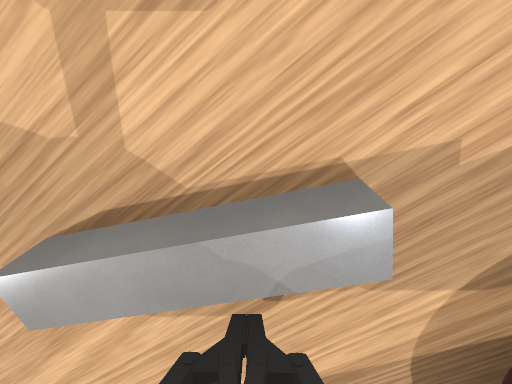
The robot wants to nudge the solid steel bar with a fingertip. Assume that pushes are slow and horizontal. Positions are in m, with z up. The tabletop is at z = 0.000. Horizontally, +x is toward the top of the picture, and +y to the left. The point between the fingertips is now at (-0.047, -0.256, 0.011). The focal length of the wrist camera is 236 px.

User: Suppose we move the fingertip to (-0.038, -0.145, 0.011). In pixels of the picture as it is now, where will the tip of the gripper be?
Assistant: (18, 301)

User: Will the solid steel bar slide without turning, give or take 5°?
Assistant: Yes

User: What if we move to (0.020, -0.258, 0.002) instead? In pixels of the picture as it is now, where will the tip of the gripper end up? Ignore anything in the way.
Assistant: (250, 186)

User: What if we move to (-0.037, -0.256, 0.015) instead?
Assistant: (246, 313)

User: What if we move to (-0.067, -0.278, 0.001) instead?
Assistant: (287, 330)
